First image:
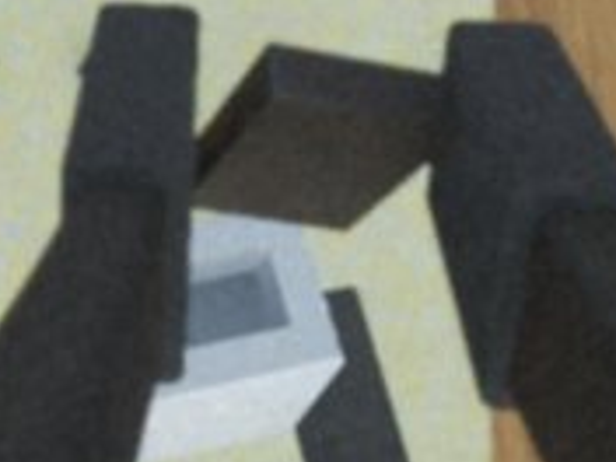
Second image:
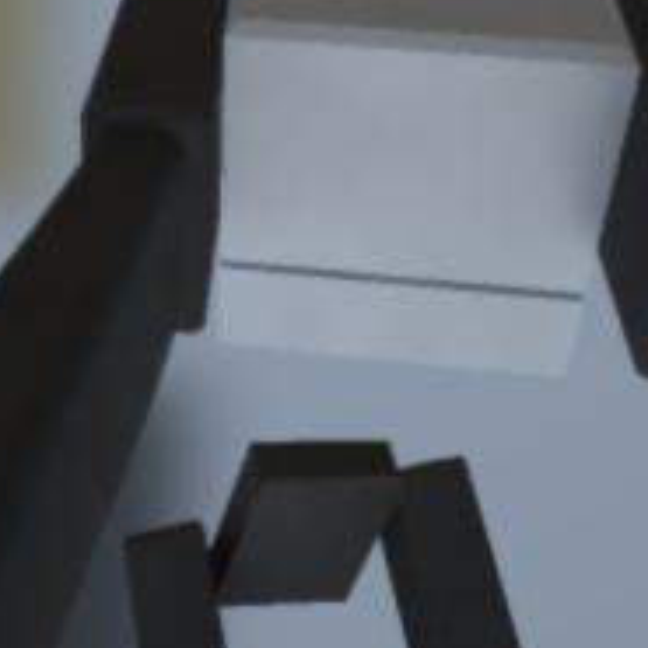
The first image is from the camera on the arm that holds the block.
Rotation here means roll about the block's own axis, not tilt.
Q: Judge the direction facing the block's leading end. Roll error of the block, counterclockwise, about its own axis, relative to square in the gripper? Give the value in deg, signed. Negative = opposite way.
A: -2

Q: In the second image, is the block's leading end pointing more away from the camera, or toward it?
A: toward

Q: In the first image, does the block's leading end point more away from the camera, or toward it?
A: away
